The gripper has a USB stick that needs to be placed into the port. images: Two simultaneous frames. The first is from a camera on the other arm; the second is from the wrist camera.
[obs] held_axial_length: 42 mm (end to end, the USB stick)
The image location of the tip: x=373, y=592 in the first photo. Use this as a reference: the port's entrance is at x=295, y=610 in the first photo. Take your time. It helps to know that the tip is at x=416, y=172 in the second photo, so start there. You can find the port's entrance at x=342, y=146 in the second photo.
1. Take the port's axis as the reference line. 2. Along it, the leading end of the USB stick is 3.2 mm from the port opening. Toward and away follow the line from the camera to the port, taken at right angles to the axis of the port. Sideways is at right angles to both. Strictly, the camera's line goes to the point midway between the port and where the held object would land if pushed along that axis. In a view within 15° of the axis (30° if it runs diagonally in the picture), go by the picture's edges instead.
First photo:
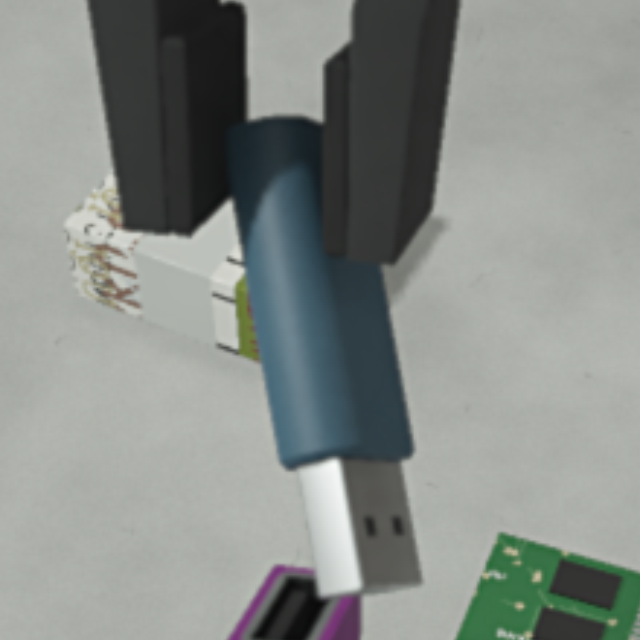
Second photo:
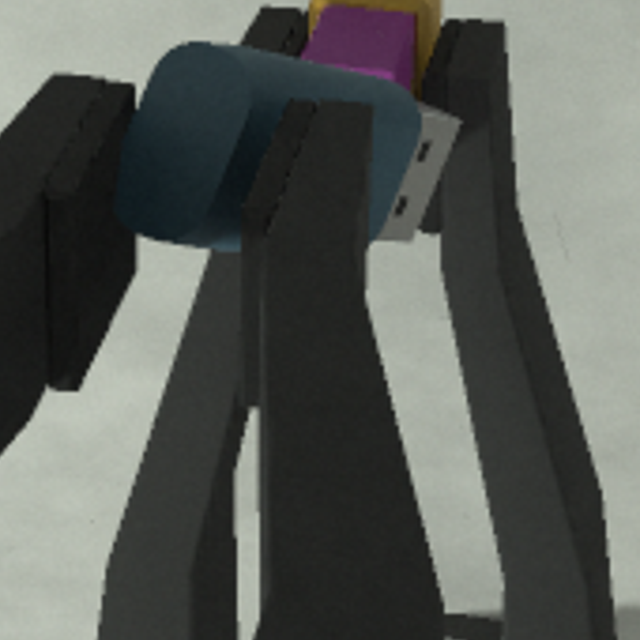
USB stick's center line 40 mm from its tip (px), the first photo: x=295, y=163
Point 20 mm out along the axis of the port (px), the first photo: x=295, y=411
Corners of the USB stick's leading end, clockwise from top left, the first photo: x=318, y=599, x=363, y=590, x=425, y=585, x=383, y=593
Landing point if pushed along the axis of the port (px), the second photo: x=421, y=156
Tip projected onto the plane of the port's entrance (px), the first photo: x=372, y=622

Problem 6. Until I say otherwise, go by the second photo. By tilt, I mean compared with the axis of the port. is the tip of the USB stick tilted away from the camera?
yes

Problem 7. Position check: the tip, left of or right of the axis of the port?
Right

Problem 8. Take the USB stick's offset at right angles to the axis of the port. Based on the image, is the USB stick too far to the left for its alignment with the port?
No

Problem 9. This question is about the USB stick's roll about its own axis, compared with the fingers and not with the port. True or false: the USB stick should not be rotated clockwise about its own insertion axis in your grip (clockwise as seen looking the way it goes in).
True

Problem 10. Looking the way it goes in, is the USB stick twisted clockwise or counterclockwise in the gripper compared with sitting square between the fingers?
It's twisted clockwise in the gripper.

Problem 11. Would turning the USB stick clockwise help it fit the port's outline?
No.

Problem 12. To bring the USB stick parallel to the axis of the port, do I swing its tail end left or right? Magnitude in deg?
Right, 24°

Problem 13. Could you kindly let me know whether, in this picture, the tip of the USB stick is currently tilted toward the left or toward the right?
The tip is tilted toward the right.
